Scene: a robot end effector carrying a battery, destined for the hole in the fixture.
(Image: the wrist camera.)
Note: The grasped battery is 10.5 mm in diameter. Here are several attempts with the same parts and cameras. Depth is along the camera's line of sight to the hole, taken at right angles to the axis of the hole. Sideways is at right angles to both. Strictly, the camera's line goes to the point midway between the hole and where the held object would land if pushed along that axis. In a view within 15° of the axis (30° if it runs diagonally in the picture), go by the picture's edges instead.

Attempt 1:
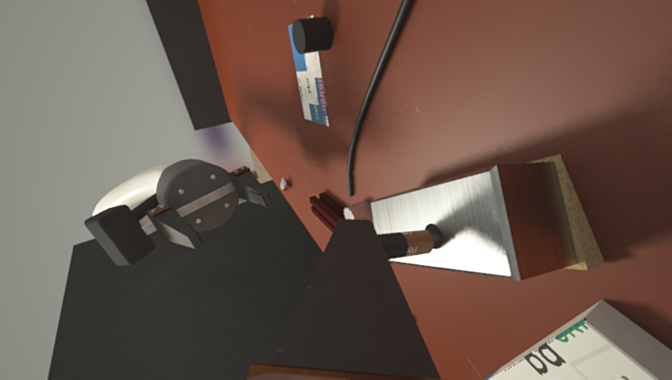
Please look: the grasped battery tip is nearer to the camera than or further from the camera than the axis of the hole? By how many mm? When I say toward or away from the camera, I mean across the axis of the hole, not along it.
2 mm further
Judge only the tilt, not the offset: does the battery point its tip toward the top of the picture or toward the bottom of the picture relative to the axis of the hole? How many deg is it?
3° down
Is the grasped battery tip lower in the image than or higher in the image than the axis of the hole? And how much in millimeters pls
2 mm lower

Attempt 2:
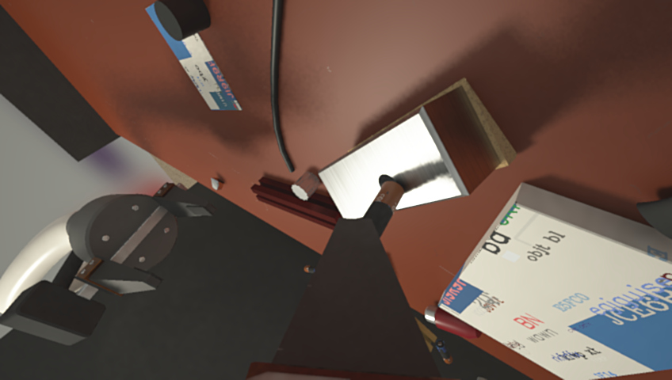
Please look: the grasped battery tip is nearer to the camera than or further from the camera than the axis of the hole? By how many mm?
3 mm nearer
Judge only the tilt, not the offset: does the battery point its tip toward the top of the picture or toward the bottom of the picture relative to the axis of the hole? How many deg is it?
17° up
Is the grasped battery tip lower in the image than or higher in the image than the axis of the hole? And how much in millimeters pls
3 mm lower

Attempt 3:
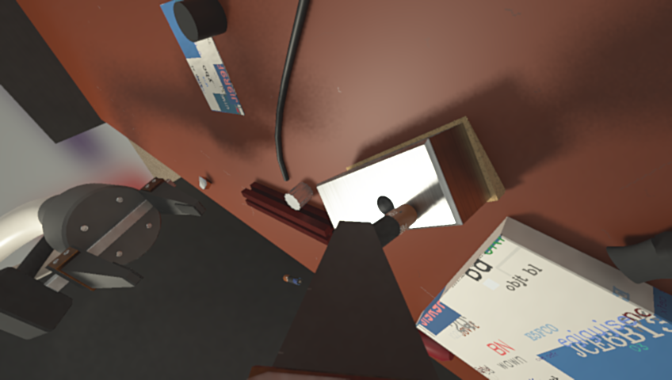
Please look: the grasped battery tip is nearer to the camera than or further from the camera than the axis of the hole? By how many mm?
9 mm nearer
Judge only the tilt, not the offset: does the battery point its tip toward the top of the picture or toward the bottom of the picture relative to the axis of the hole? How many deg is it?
0°
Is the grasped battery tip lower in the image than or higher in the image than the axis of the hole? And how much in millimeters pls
9 mm lower

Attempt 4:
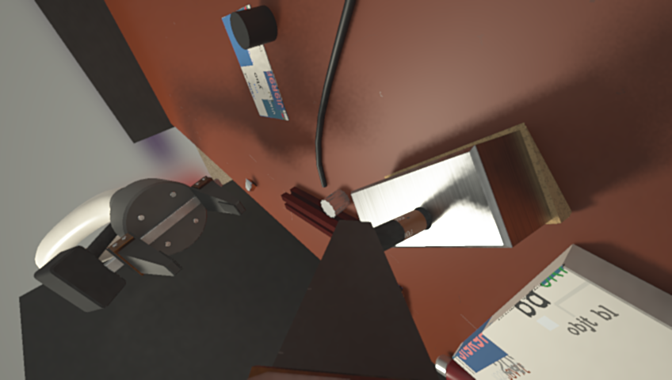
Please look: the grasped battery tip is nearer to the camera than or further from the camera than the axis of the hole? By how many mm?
0 mm
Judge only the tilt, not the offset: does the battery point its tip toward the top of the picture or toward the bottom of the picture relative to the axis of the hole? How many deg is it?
0°
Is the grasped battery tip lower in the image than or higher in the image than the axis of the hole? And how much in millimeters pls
0 mm

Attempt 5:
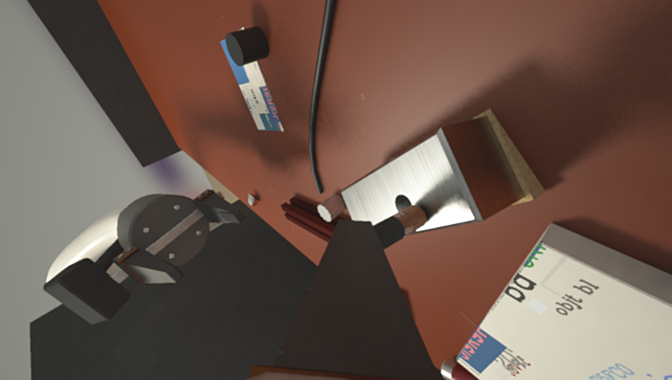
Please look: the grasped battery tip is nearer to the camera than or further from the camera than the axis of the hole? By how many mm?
7 mm nearer
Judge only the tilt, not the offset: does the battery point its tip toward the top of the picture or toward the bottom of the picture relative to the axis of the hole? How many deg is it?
3° up
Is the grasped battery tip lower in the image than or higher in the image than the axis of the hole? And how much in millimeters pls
7 mm lower

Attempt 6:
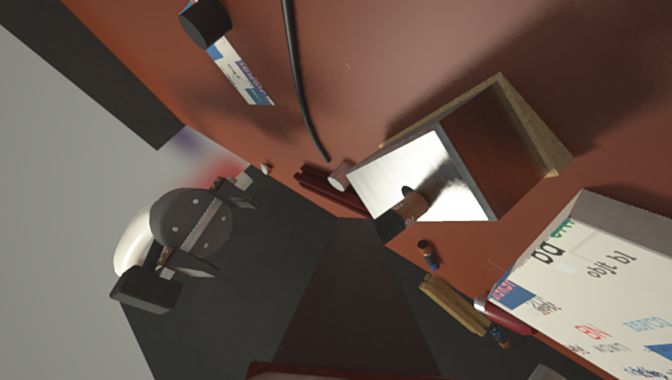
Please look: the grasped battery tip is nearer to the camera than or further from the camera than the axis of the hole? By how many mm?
3 mm nearer
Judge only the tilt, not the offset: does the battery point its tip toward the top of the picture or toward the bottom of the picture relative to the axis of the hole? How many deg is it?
2° down
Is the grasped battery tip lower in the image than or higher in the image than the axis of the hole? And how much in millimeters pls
4 mm lower

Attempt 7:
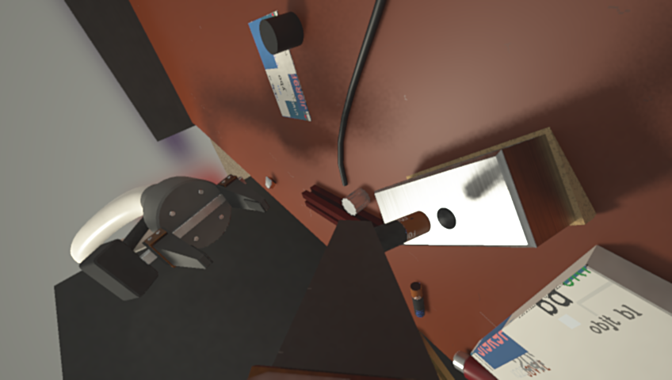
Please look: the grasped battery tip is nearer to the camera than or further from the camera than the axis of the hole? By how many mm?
4 mm nearer
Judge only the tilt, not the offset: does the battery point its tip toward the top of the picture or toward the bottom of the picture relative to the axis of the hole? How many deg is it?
1° down
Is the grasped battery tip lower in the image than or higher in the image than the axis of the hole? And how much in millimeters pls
3 mm higher

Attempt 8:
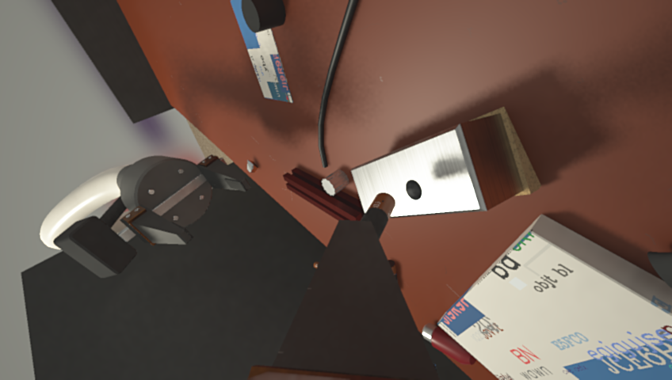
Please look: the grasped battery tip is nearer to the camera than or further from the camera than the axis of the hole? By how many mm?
0 mm
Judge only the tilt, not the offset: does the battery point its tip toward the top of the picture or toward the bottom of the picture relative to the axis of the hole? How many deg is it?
23° up
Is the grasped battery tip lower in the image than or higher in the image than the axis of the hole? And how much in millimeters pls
0 mm
